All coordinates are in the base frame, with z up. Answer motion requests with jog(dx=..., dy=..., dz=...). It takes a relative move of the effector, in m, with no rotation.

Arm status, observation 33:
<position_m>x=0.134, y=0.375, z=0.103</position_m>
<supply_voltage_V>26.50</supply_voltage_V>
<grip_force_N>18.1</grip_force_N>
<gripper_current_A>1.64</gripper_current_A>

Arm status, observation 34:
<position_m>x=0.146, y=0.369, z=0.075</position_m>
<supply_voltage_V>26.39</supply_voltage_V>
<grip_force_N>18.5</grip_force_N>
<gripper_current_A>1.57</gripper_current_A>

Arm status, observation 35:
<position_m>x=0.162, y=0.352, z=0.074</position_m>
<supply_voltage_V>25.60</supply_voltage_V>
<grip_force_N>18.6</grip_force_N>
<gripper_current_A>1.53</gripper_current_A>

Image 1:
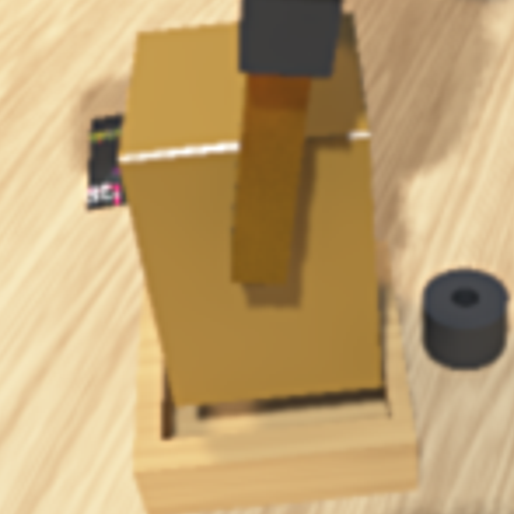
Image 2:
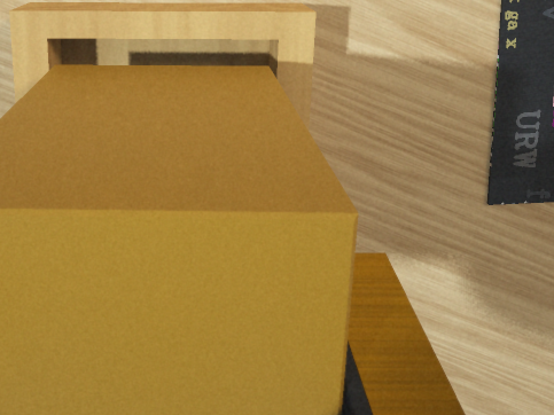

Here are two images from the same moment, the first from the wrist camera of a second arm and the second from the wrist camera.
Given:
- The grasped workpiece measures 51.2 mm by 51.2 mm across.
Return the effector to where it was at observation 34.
jog(dx=-0.016, dy=0.017, dz=0.001)
